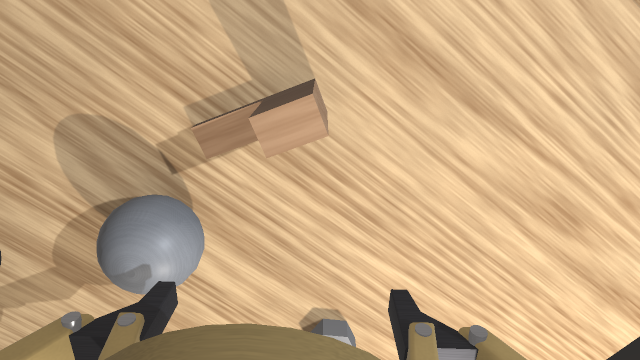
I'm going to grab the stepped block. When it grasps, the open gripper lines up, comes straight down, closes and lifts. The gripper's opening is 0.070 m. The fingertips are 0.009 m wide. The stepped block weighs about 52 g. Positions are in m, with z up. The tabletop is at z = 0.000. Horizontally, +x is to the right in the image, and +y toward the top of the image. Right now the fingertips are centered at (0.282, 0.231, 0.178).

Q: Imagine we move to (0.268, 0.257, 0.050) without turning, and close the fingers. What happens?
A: It's held firmly, and lifts cleanly.

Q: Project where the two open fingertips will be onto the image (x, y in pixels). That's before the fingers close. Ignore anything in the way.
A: (224, 124) and (337, 128)

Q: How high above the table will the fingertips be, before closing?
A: 0.050 m

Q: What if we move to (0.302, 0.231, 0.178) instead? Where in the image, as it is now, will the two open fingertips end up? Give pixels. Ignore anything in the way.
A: (239, 293) and (451, 300)

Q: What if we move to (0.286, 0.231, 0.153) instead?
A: (212, 252) and (391, 258)

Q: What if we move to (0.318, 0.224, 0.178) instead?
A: (289, 311) and (497, 318)

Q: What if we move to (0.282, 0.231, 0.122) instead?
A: (220, 215) and (369, 220)

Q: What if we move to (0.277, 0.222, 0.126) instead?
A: (210, 236) and (360, 241)
